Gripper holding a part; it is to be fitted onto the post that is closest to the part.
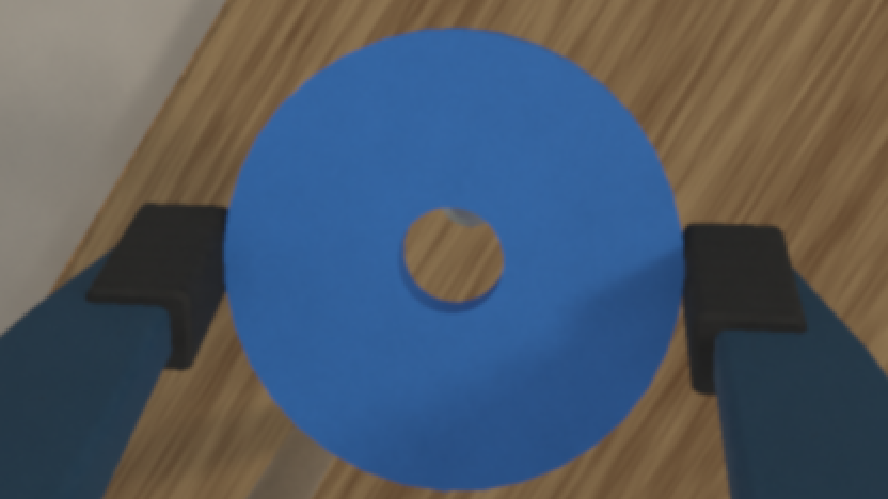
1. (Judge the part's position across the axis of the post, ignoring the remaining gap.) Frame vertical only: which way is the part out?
Toward the bottom
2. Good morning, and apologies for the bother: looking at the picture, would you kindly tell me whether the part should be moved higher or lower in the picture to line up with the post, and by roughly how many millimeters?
Higher, by 3.1 mm
